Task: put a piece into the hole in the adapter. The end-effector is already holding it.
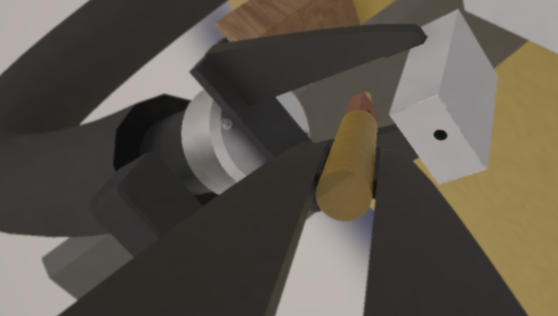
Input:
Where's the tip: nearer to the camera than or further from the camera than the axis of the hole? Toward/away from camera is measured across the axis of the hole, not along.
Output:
nearer

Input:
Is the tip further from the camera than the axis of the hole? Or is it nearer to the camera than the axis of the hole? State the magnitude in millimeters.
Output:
nearer, 5.8 mm

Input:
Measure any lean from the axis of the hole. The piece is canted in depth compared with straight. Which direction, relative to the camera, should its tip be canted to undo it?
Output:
Toward the camera

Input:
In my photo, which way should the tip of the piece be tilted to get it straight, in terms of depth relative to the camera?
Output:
Toward the camera

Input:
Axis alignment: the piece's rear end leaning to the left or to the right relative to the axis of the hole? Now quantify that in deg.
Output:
right, 5°

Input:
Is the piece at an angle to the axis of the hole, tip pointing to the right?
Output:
no

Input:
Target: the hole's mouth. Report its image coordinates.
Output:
[440, 135]

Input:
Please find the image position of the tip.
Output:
[365, 98]

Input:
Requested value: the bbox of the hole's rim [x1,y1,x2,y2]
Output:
[433, 129, 447, 140]

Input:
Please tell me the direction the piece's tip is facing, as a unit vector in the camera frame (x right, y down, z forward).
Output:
[0.11, -0.36, 0.93]

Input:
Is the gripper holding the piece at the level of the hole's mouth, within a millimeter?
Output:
yes

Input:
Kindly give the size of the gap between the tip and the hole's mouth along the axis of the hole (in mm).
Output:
0.7 mm

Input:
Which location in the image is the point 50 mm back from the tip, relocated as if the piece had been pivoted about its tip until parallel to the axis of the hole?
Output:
[315, 224]

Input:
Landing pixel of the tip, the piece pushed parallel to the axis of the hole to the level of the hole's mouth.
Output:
[365, 96]
